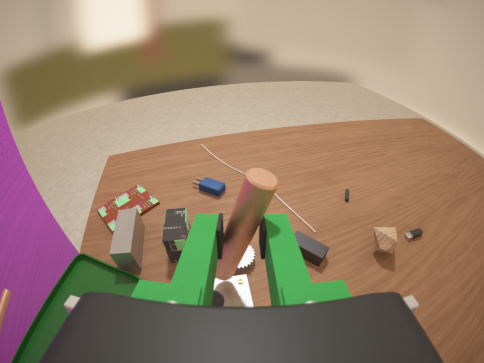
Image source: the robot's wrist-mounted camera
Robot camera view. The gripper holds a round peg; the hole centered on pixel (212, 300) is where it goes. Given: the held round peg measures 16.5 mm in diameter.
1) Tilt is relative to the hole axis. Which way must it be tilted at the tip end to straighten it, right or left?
right
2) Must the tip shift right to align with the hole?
No
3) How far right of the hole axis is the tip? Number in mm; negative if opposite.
11.2
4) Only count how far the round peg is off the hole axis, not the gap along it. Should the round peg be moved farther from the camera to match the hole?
No
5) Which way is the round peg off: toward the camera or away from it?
Away from the camera, 15.6 mm.
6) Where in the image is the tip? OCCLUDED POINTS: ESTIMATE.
[222, 271]
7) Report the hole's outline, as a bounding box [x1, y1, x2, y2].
[201, 290, 224, 310]
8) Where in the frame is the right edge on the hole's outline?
[224, 298]
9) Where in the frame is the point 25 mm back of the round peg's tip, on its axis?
[230, 251]
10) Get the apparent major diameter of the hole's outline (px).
23
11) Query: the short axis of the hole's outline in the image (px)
20
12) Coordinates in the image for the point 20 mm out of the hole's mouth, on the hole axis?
[209, 288]
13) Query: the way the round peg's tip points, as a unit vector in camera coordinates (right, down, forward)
[-0.28, 0.79, 0.55]
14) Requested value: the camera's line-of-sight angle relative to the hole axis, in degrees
24
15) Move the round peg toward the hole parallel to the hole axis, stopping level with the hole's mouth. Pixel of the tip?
[223, 279]
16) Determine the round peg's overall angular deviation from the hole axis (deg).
17
